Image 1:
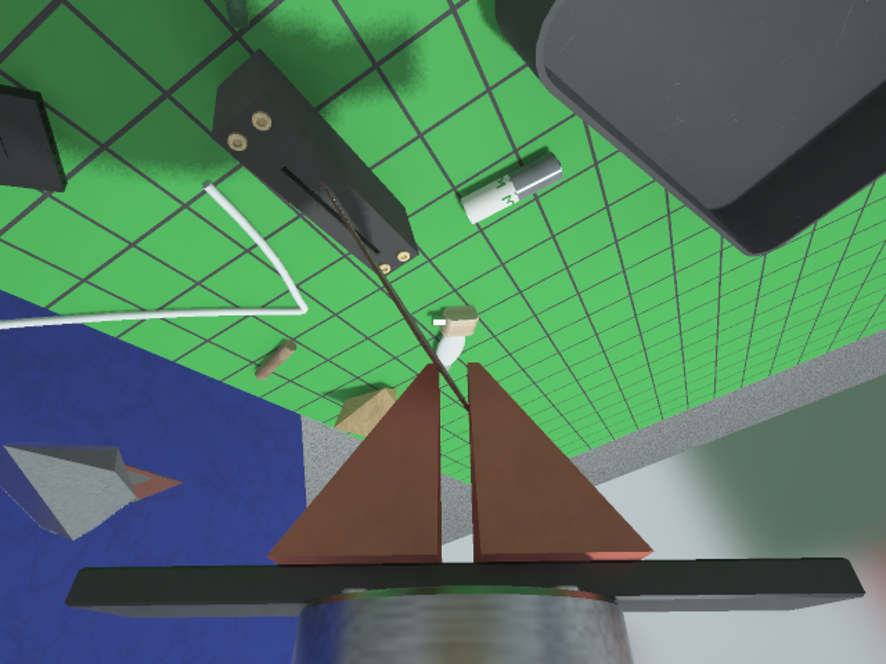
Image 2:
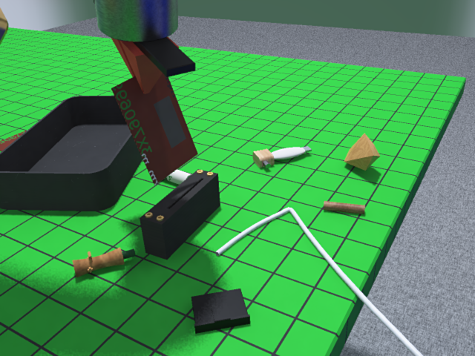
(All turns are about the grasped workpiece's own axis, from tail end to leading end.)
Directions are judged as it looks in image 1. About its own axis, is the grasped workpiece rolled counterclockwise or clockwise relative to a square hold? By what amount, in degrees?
22° counterclockwise
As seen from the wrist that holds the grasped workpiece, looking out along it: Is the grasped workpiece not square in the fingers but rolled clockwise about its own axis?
No
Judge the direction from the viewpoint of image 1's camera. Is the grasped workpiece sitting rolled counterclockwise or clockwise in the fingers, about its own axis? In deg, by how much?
22° counterclockwise
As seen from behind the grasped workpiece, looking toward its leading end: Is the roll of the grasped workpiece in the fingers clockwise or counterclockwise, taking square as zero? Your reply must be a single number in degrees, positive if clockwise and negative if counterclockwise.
-22
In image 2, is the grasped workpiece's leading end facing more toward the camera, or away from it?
Away
